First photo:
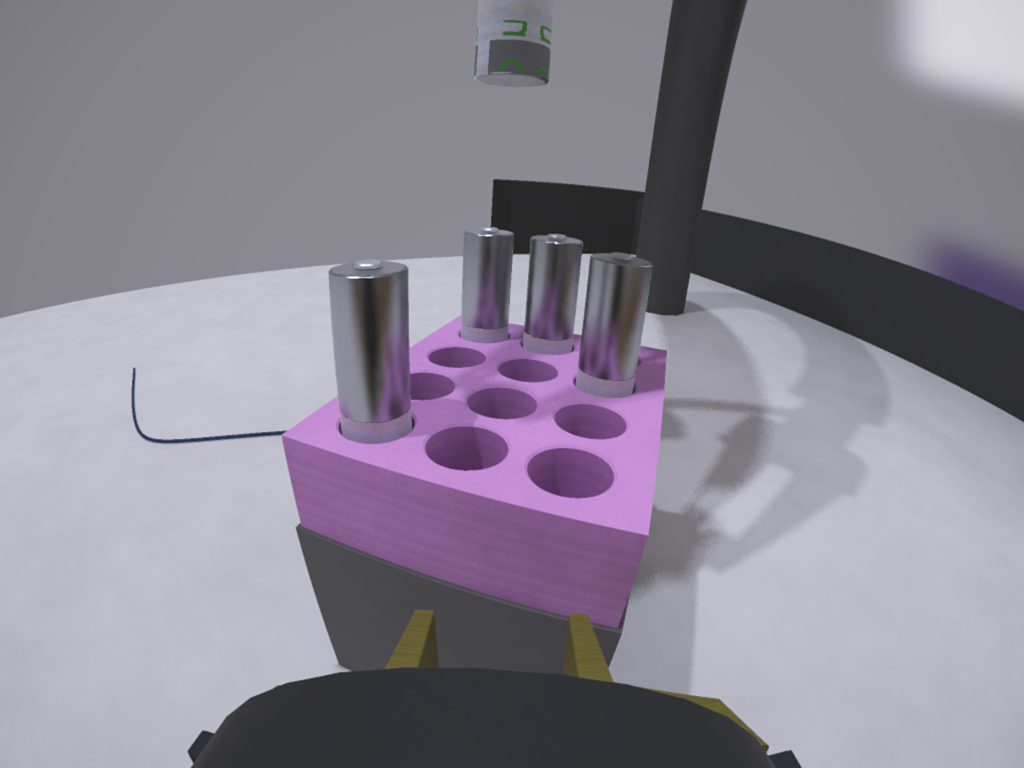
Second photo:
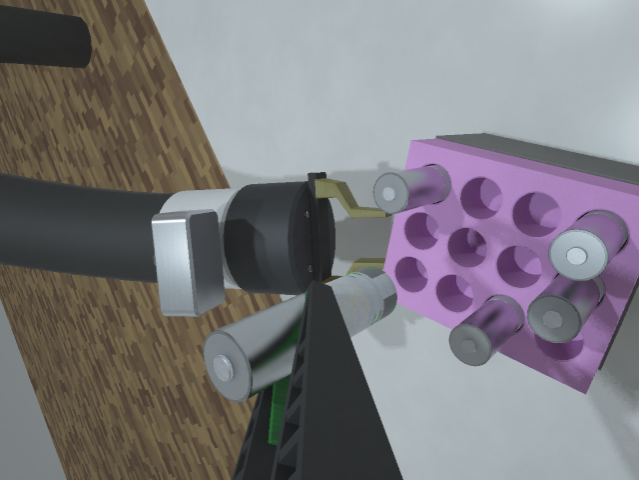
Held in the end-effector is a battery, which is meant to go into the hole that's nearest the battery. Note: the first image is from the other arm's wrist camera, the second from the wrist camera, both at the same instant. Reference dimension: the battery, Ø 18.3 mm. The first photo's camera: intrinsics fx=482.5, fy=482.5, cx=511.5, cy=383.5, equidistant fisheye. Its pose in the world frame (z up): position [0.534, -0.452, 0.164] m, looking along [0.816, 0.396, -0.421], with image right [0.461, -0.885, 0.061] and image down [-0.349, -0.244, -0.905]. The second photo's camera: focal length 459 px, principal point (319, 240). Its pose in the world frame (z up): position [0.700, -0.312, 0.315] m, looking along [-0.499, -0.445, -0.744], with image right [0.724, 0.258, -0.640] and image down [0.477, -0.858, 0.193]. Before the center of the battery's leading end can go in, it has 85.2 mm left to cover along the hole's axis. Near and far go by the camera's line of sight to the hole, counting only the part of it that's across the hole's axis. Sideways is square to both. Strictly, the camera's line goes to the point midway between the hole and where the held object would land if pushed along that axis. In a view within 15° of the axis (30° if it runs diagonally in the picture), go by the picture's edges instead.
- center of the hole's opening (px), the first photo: (502, 400)
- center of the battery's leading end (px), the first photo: (511, 81)
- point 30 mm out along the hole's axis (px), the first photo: (508, 296)
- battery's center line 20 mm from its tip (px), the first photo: (516, 8)
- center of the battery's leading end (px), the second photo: (374, 291)
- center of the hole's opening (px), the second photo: (466, 248)
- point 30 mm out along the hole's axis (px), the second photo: (438, 262)
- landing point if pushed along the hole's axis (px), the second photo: (471, 242)
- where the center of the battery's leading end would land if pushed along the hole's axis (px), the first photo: (493, 395)
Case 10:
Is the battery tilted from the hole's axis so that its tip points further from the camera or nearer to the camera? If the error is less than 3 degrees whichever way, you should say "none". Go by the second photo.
none
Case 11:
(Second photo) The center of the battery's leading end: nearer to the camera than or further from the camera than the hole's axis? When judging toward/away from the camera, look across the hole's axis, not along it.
nearer
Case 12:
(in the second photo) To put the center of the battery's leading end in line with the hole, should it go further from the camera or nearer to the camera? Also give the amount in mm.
further, 3.8 mm
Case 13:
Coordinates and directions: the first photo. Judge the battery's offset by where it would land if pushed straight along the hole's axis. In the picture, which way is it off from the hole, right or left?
left
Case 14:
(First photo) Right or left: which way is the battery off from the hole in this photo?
It's off to the left.
